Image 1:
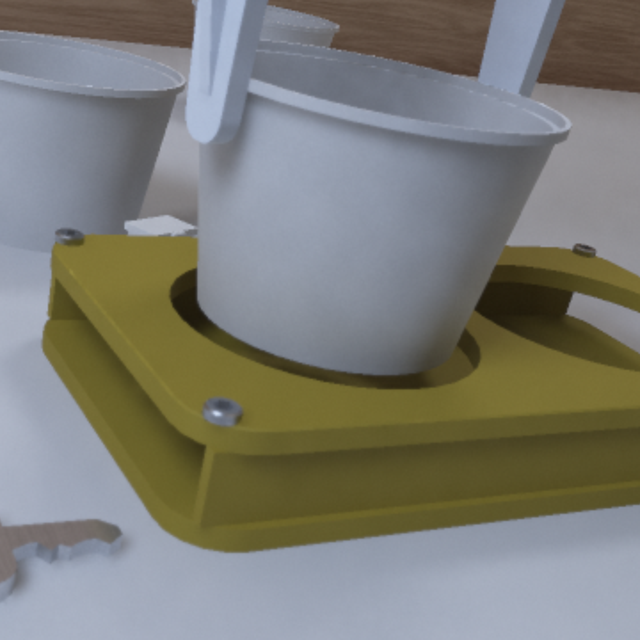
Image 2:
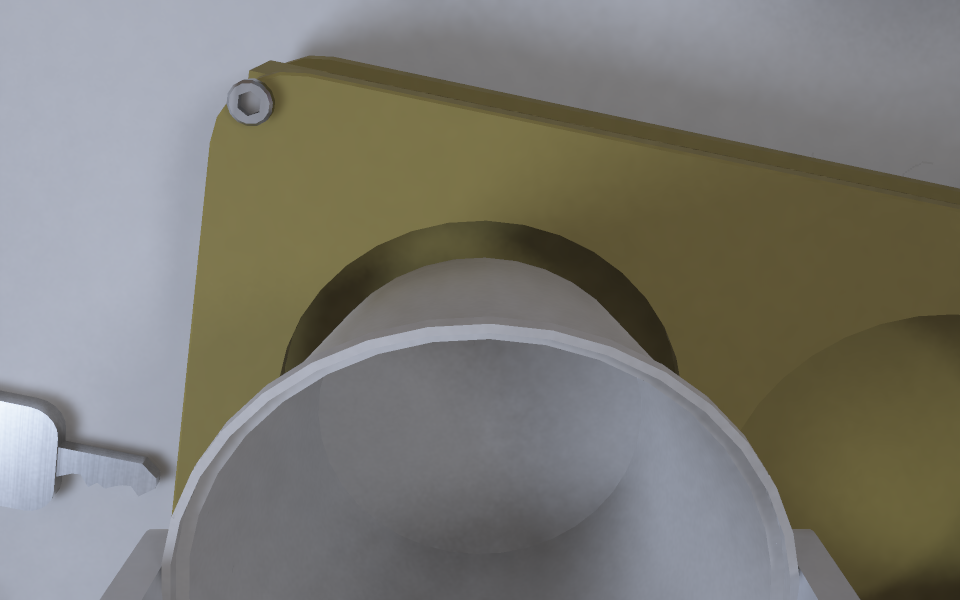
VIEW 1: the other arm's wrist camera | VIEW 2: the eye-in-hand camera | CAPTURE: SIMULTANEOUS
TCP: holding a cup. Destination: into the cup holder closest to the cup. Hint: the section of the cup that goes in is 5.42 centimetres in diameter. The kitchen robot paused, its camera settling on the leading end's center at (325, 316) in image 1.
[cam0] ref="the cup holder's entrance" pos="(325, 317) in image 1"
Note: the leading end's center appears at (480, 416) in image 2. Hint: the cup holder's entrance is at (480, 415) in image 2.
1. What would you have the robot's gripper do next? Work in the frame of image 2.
It's lined up and straight, so guide it straight in.
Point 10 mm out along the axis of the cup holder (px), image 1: (335, 272)
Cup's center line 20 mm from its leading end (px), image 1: (347, 225)
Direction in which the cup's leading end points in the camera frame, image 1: [-0.17, 0.88, 0.44]
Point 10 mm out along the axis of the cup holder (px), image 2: (480, 446)
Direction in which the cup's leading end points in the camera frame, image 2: [0.00, -0.35, 0.94]
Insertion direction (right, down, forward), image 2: [0.00, -0.35, 0.94]
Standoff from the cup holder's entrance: 0 mm
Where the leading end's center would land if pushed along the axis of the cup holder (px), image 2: (480, 415)
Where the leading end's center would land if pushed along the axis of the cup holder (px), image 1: (325, 317)
